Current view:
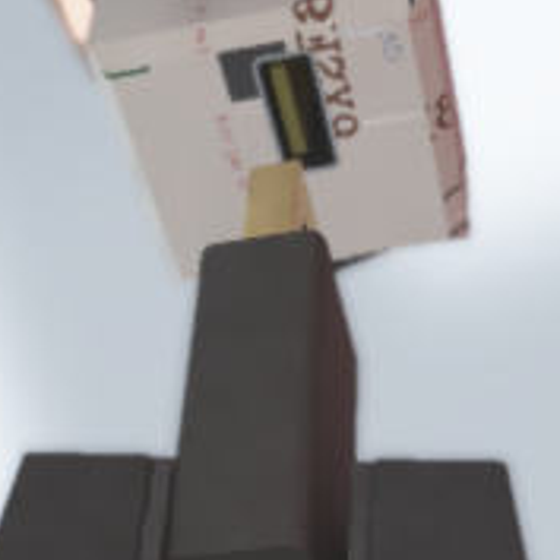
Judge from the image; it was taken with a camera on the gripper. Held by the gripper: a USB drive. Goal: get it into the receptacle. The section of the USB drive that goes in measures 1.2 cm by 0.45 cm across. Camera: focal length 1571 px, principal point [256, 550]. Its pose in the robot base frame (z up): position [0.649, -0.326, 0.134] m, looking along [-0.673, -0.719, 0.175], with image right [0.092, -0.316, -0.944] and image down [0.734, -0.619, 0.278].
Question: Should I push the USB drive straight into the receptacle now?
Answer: Yes. It's lined up and straight, so slide it straight in.

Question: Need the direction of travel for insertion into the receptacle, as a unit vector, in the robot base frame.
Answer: [-0.99, 0.00, -0.16]

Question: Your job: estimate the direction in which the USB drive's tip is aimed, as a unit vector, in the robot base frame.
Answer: [-0.99, 0.00, -0.16]

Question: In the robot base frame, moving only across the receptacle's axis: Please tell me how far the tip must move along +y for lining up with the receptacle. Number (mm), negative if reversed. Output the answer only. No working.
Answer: 0.1

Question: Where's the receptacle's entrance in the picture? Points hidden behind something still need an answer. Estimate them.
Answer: [297, 114]

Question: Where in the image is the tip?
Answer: [289, 216]

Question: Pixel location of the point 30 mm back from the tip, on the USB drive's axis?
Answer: [270, 465]

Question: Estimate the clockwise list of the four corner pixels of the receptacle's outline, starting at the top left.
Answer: [255, 62], [309, 52], [337, 164], [286, 173]

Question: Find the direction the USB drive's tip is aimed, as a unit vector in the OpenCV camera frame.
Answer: [0.06, -0.77, 0.64]

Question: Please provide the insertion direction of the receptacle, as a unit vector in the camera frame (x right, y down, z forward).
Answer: [0.06, -0.77, 0.64]

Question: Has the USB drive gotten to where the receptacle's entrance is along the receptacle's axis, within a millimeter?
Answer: no

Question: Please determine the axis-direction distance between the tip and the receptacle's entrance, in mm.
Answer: 15.1 mm

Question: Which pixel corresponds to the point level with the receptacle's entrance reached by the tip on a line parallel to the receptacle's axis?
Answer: [297, 116]
